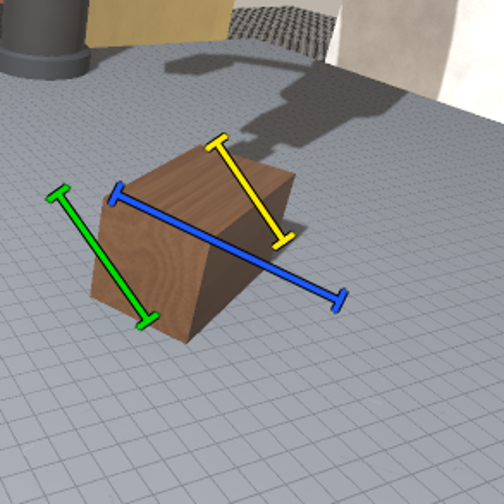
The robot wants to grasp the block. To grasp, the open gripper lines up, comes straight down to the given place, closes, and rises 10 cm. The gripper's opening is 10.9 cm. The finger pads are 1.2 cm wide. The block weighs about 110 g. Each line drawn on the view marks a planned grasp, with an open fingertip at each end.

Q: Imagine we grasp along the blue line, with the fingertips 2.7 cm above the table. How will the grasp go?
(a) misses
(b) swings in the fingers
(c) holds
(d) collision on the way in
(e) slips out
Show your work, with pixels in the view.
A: Open fingertips: (115, 194) and (339, 300)
Way in: clear.
The fingers overlap it by 2.1 cm from their tips.
Width at the pads: 4.8 cm
Once gripped, the pads press on it about 5° from head-on.
Weight: about 110 g
Center of mass: (193, 234), 0.4 cm horizontally from the middle of where it's gripped
The pads can hold that.
Answer: c
